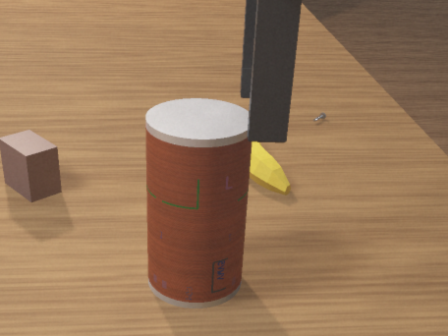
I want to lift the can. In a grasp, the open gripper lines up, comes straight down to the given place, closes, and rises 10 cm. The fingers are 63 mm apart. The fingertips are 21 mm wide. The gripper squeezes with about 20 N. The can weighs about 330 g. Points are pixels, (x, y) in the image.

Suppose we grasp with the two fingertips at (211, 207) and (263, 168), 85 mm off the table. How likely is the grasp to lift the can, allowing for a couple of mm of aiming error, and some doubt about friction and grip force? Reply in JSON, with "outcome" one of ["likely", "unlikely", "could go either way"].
{"outcome": "could go either way"}
